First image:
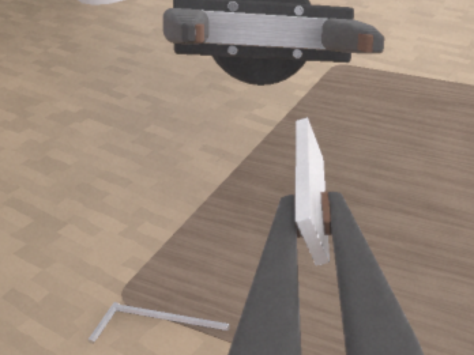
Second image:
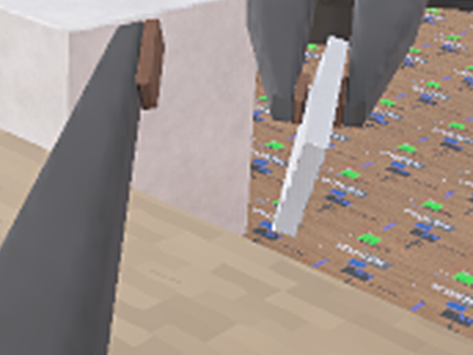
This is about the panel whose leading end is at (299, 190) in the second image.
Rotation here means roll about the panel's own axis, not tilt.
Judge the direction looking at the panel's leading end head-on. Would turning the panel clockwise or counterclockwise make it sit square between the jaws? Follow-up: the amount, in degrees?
15 deg counterclockwise
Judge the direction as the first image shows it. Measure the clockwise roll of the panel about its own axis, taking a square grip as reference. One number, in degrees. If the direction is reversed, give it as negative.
-15
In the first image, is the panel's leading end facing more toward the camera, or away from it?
Away
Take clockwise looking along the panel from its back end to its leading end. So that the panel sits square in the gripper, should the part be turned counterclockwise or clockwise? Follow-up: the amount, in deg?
15 deg clockwise
